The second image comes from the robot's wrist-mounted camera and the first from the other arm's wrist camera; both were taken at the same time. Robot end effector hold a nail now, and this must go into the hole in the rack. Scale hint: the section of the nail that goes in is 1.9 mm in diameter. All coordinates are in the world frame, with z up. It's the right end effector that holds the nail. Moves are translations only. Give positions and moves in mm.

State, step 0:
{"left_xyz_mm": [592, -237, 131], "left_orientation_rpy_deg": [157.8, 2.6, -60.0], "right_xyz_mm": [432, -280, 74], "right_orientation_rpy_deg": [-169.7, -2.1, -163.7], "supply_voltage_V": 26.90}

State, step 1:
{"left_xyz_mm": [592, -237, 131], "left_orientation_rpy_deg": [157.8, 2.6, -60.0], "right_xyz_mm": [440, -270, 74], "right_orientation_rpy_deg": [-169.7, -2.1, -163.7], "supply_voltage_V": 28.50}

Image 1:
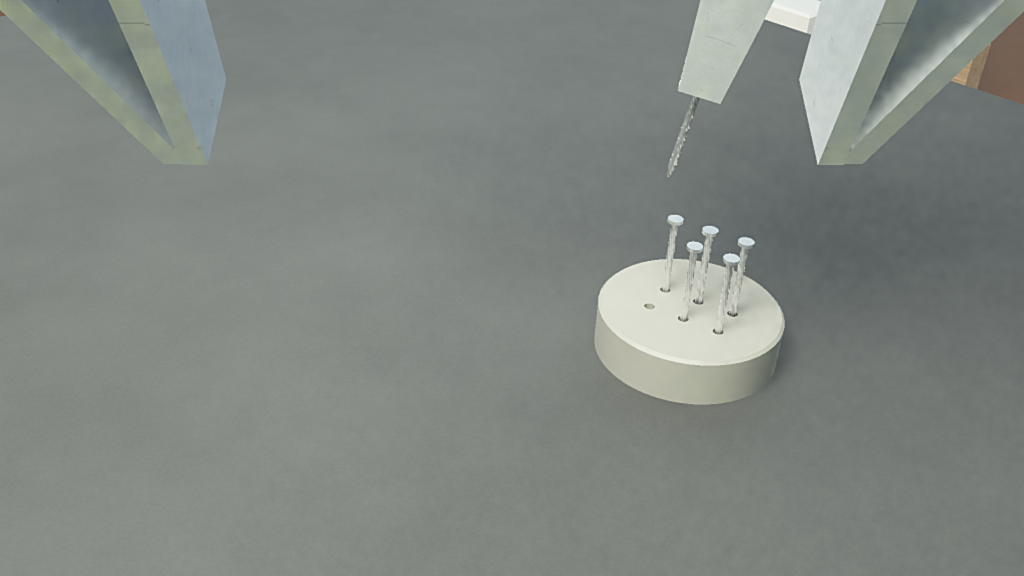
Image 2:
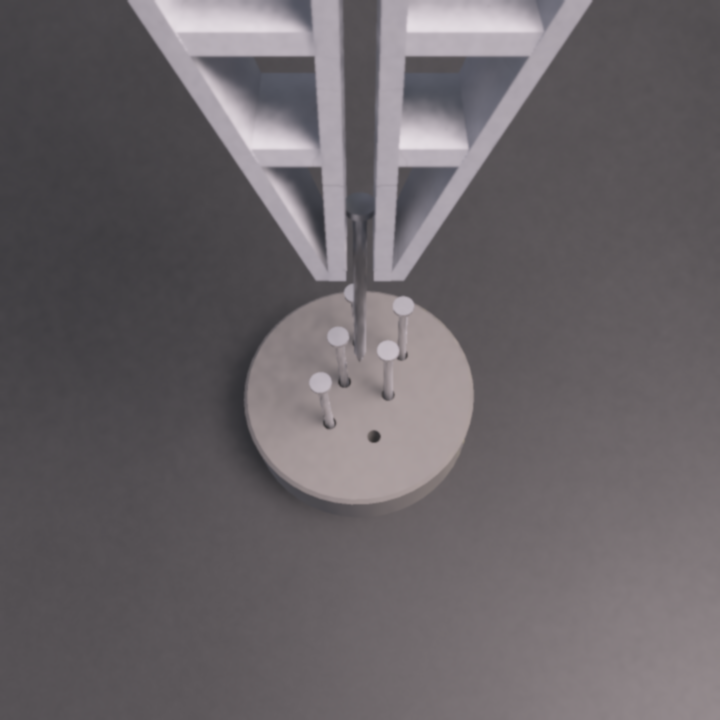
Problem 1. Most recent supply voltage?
28.50 V
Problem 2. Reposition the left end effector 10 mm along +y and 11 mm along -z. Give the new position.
[592, -227, 120]
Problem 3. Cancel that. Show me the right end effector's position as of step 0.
[432, -280, 74]
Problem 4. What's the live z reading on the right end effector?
74 mm
